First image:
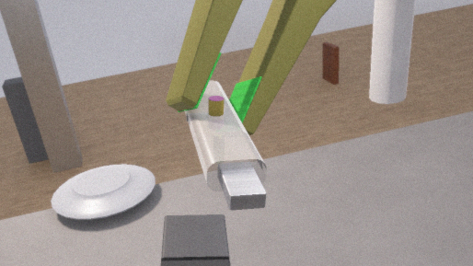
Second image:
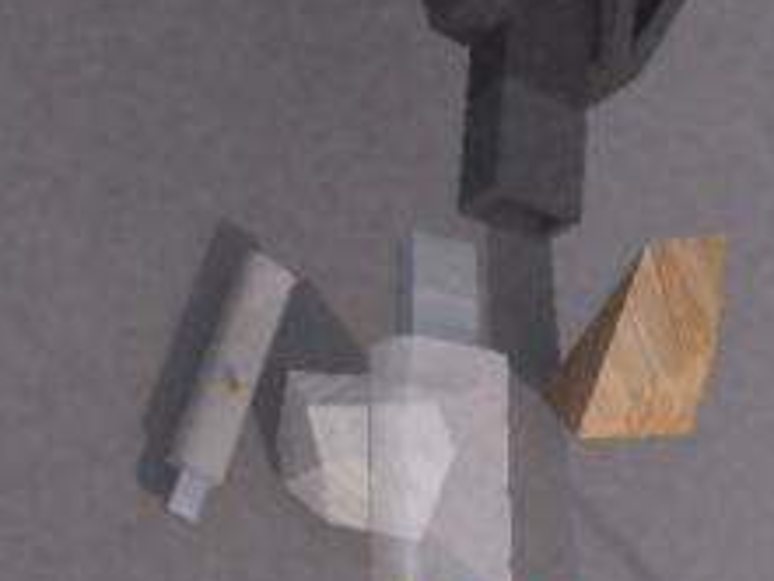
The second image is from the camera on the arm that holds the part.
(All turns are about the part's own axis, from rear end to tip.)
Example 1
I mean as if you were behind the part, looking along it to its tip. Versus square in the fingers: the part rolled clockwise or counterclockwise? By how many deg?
Clockwise, 31°

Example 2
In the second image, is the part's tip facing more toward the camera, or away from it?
Away
